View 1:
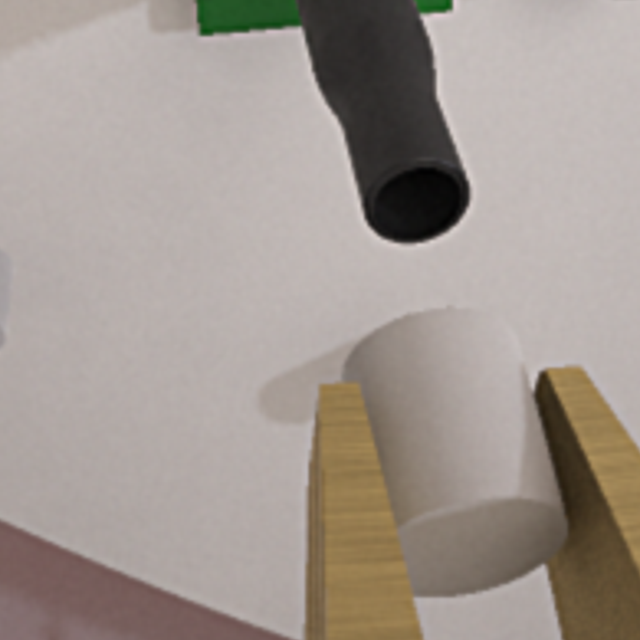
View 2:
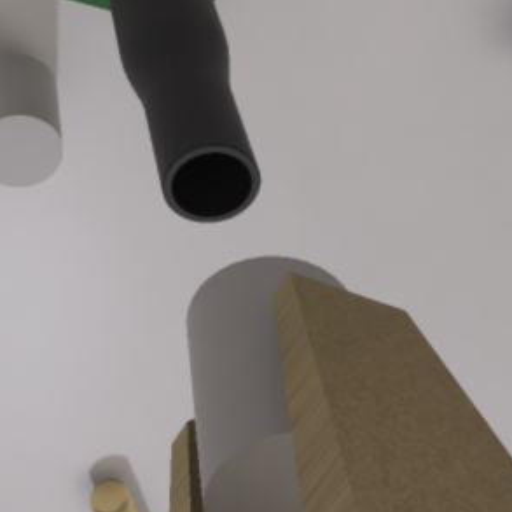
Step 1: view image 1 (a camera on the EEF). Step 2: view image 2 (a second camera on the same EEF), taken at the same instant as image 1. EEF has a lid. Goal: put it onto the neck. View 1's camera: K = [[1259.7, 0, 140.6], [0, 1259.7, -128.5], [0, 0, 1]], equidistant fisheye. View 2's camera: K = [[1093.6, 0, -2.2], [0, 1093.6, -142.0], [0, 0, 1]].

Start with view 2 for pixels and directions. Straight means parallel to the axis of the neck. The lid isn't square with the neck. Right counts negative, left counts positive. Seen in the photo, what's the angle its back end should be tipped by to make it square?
-5°
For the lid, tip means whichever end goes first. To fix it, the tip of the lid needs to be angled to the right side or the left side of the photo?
It needs to be angled to the left side.
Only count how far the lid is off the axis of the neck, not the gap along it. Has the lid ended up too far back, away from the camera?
No
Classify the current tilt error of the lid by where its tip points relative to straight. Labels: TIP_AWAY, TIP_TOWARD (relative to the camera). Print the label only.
TIP_AWAY
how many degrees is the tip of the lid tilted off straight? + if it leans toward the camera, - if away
-4°
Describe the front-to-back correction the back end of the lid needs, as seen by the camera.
Leaning away from the camera
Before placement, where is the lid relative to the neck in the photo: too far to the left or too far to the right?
It's too far to the right.
